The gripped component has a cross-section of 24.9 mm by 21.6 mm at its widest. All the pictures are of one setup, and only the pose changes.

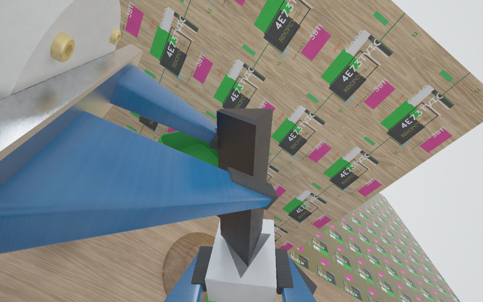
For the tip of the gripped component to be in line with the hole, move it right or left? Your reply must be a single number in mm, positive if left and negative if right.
-0.4
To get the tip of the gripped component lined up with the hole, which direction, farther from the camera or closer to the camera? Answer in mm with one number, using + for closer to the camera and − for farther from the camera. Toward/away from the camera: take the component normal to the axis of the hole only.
-0.1
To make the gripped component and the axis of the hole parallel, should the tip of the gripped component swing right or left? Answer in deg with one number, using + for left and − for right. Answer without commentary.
-1
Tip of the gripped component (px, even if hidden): [243, 244]
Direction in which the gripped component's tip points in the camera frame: [-0.03, 0.90, 0.43]

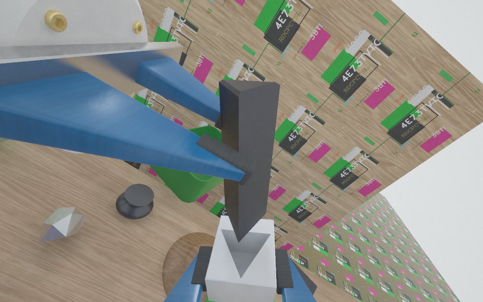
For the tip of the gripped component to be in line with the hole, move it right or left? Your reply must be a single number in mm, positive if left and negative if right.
-0.9
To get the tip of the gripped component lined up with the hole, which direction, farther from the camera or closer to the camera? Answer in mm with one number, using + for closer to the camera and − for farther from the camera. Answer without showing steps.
7.1
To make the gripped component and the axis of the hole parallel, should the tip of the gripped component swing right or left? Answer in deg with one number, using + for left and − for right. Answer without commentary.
0
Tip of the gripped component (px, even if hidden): [243, 221]
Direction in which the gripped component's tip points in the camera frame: [-0.01, 0.86, 0.52]

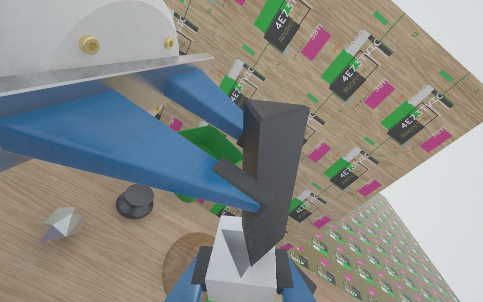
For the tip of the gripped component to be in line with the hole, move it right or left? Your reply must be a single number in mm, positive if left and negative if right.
8.0
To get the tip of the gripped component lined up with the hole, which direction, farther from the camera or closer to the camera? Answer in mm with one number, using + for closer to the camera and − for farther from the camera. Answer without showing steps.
-1.7
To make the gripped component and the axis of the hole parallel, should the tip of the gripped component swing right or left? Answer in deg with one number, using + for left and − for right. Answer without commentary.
0
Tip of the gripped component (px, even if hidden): [258, 242]
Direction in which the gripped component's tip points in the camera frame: [-0.01, 0.86, 0.52]

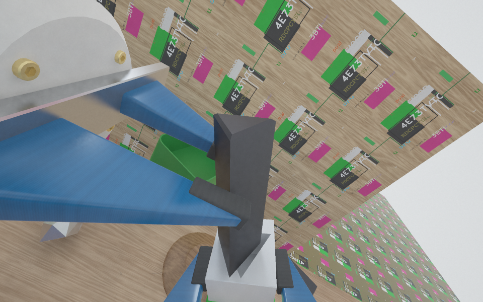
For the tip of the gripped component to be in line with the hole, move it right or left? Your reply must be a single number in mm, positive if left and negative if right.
-4.6
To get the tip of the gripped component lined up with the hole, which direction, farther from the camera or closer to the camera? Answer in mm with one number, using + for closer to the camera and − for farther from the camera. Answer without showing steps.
-4.3
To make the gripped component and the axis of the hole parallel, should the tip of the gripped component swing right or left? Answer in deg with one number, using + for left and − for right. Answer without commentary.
-1
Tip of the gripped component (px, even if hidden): [235, 251]
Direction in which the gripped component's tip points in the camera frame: [-0.04, 0.87, 0.49]

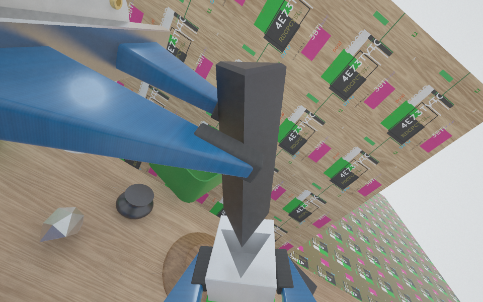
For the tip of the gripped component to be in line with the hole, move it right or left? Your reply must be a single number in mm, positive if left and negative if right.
0.0
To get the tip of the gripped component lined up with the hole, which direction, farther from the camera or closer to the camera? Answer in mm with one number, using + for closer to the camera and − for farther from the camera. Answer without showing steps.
0.0
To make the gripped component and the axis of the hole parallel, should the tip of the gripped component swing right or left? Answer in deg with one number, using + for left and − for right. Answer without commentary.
0
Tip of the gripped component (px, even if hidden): [244, 223]
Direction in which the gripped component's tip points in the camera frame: [-0.01, 0.86, 0.52]

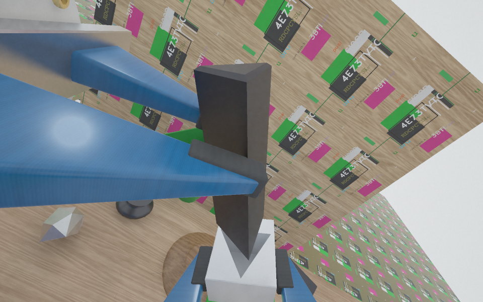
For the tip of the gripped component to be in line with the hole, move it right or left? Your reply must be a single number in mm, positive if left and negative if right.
-0.8
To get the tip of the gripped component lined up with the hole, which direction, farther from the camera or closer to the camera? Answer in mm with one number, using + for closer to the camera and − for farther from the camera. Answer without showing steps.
-5.9
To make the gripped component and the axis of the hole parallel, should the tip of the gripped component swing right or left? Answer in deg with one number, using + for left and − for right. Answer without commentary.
2
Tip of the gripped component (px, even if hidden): [242, 232]
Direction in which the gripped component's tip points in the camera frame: [0.02, 0.85, 0.53]
